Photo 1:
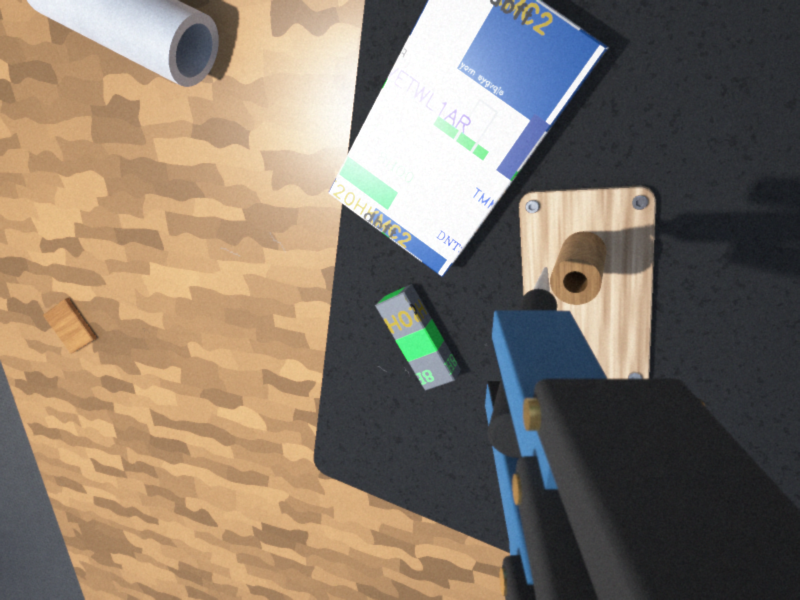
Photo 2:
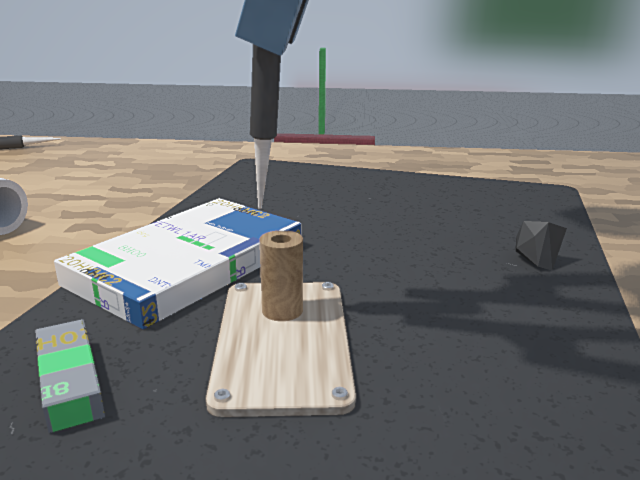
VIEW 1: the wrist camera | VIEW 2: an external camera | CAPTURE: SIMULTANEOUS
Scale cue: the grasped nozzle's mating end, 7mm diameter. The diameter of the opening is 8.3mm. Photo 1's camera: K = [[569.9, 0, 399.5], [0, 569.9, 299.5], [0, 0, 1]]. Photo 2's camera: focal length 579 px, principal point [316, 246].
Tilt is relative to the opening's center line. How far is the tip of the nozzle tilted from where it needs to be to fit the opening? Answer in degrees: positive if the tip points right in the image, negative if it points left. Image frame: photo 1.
-4°

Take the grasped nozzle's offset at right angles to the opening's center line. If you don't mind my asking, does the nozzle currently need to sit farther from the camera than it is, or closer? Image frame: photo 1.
farther

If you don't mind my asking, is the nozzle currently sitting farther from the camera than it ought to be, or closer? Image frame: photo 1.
closer

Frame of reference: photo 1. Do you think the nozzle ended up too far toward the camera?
Yes

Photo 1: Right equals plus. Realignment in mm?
10.8 mm

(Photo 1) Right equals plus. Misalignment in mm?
-10.8 mm
